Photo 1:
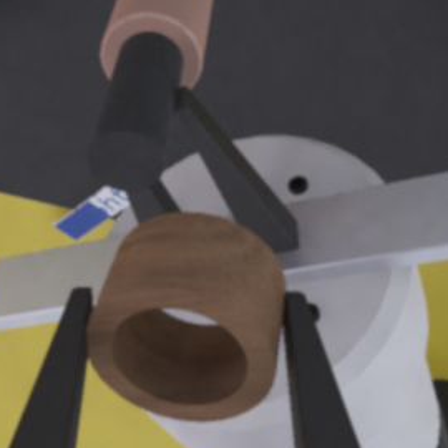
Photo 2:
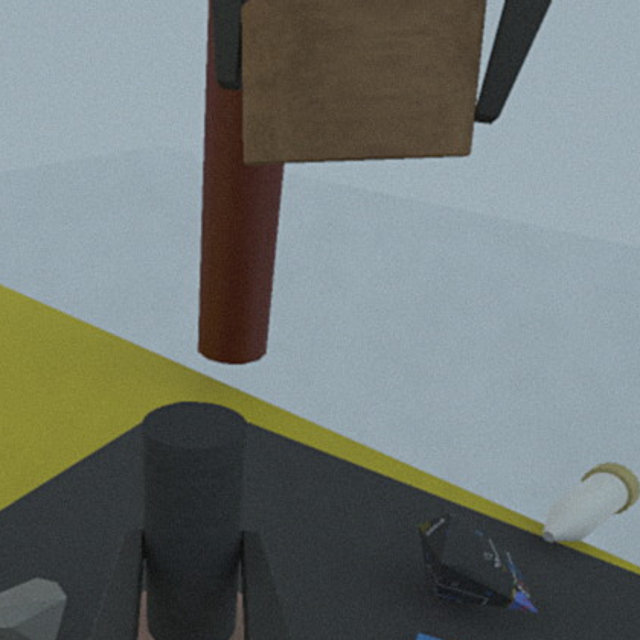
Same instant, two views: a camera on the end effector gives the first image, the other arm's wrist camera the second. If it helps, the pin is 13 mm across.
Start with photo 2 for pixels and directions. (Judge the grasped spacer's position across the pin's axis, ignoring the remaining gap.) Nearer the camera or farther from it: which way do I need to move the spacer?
Nearer the camera.
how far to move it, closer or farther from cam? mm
closer, 2.0 mm
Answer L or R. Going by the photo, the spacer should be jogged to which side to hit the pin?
L
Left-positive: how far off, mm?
-15.8 mm
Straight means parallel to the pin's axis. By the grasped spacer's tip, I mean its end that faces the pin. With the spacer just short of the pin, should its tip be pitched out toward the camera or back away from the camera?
Back away from the camera
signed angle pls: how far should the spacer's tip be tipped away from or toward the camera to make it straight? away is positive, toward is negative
+6°
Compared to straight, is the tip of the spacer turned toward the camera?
Yes
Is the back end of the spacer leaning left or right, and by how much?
Left, 4°
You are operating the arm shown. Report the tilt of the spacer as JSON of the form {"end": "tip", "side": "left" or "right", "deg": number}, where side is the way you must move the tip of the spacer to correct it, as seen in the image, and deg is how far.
{"end": "tip", "side": "left", "deg": 4}
